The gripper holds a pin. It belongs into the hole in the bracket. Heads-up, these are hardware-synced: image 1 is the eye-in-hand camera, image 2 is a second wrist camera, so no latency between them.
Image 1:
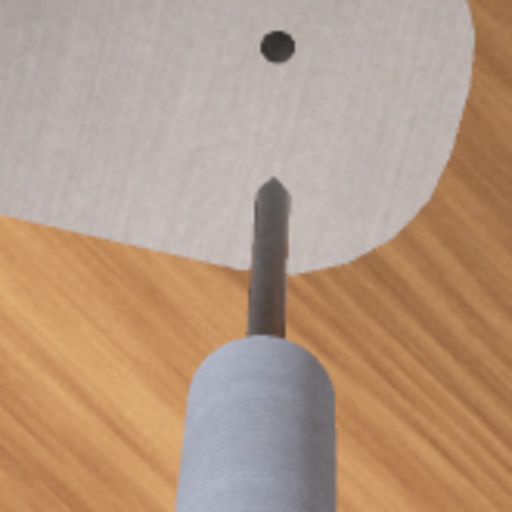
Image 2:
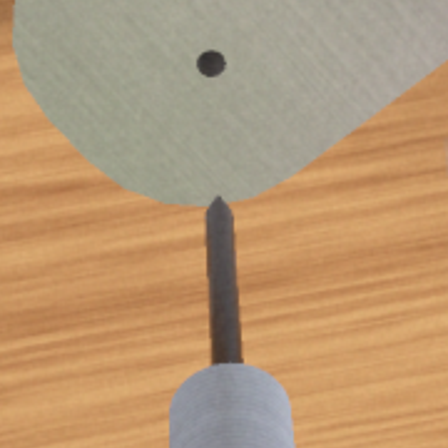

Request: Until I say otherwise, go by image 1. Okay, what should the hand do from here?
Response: It's lined up and straight, so slide it straight in.
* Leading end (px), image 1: [273, 178]
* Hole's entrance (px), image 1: [277, 47]
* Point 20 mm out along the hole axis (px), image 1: [273, 161]
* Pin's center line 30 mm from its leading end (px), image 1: [260, 428]
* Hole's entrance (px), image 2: [211, 63]
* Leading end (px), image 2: [217, 197]
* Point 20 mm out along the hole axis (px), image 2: [215, 175]
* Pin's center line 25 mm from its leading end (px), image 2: [228, 391]
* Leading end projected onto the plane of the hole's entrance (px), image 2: [212, 65]
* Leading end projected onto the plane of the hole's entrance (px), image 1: [278, 44]
